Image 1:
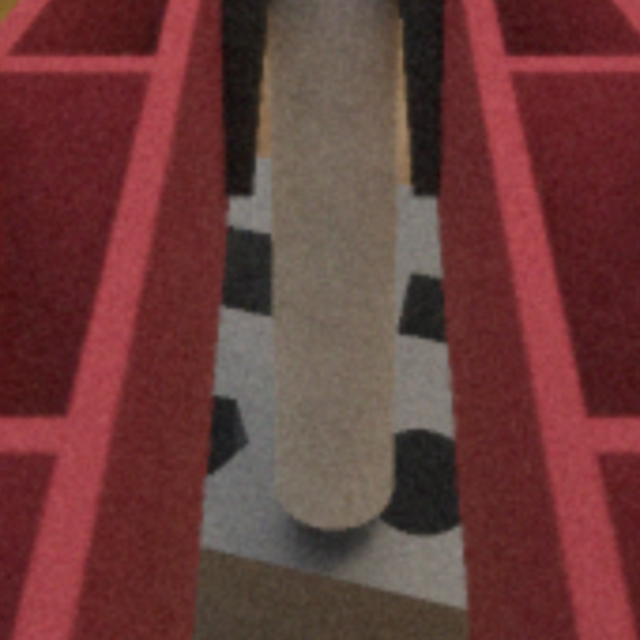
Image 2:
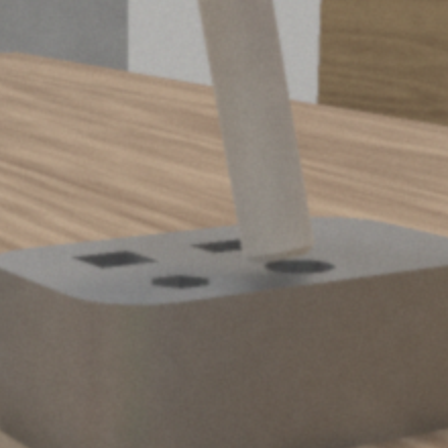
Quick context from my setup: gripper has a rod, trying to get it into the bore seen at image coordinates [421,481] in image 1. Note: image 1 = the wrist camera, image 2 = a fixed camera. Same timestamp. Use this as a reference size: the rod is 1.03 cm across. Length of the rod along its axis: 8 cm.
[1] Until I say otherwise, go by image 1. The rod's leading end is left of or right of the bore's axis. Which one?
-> Left
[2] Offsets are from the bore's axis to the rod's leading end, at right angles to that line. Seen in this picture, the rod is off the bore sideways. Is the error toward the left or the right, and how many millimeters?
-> Toward the left, 8 mm
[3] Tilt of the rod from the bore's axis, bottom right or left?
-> Right
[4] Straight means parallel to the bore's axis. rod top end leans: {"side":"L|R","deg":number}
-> {"side":"L","deg":3}
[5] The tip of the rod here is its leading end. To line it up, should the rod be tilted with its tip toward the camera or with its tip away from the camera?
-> Tilt it 13° with its tip away from the camera.
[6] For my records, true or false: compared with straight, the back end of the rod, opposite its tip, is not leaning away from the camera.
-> False
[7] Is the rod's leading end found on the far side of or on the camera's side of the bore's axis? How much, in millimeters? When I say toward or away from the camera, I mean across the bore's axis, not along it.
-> Camera's side, 4 mm
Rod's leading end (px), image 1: (334, 494)
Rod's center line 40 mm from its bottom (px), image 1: (333, 95)
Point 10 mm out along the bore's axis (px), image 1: (428, 411)
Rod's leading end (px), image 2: (280, 258)
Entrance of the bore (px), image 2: (299, 266)
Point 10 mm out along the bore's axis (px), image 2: (301, 198)
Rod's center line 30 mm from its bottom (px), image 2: (243, 46)
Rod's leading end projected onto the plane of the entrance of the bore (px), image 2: (280, 277)
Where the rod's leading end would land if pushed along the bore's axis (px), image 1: (333, 513)
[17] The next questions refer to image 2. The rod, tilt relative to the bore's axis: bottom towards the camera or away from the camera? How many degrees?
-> Towards, 8 degrees
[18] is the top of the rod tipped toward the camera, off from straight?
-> no
